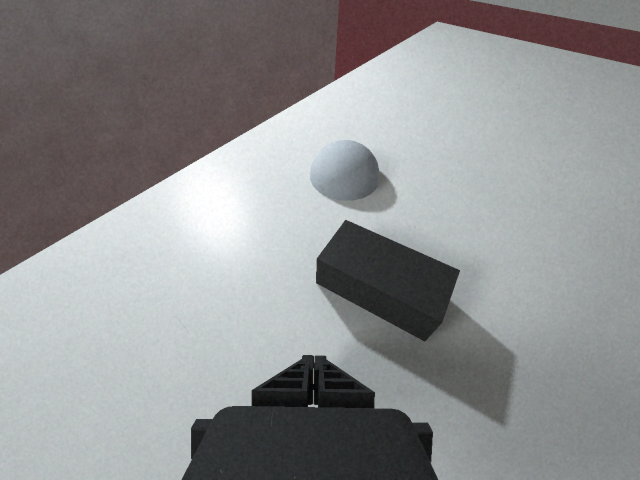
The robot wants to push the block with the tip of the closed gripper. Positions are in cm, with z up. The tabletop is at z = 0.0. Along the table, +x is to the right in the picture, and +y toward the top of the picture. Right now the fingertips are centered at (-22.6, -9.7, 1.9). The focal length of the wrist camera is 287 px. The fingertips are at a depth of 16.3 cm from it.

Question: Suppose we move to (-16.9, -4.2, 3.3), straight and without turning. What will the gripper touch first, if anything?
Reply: The block
